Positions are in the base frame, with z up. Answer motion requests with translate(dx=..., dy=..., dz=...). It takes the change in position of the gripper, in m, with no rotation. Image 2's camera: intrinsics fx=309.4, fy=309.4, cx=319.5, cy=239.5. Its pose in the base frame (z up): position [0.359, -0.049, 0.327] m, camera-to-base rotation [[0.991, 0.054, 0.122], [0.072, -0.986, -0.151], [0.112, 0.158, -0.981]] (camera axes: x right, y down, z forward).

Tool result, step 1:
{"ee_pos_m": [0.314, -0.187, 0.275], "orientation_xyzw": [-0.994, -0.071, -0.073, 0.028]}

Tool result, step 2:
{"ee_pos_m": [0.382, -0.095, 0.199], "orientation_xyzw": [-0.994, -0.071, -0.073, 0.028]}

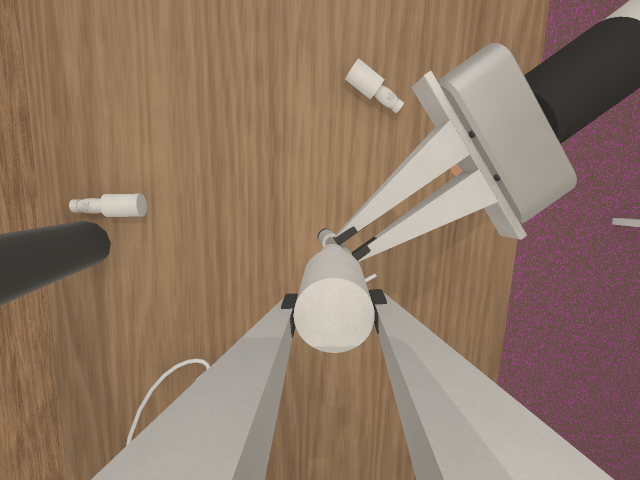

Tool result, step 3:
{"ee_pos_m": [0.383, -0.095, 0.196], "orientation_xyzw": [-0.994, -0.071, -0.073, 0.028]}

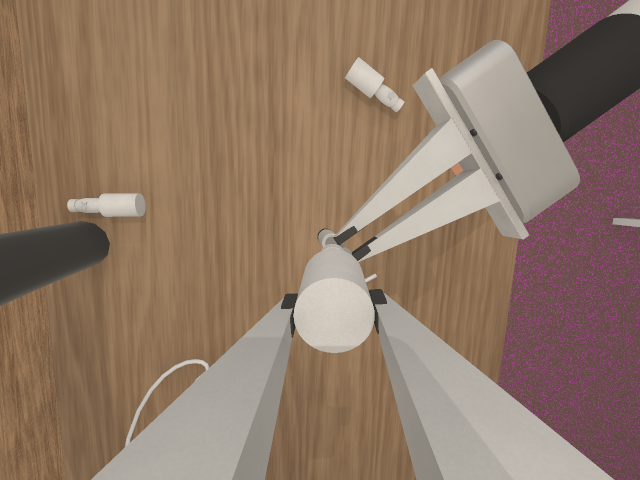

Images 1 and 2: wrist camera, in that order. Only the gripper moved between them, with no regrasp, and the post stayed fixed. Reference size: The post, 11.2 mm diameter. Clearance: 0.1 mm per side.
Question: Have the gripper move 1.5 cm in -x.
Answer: translate(dx=-0.015, dy=0.000, dz=0.000)
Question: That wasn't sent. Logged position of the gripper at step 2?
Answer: [0.382, -0.095, 0.199]
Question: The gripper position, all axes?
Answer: [0.383, -0.095, 0.196]
